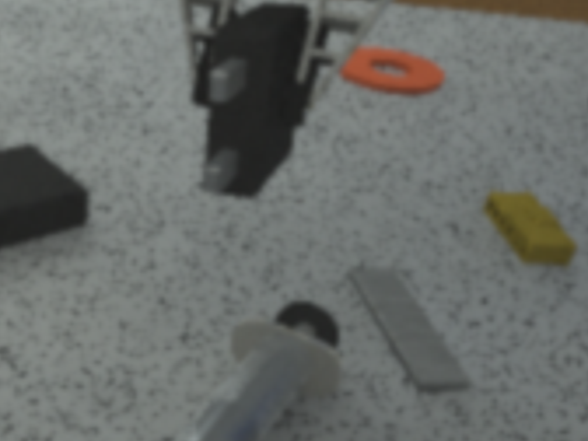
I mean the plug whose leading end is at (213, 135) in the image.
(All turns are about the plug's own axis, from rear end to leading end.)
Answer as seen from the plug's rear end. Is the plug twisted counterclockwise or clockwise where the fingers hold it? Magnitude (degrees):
7 degrees clockwise
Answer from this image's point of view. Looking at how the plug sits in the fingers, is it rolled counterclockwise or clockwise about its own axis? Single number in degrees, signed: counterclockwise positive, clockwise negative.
7
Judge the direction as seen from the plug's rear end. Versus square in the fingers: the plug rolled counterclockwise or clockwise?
Clockwise
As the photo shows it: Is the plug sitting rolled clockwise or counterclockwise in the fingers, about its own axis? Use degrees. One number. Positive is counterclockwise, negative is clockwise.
7
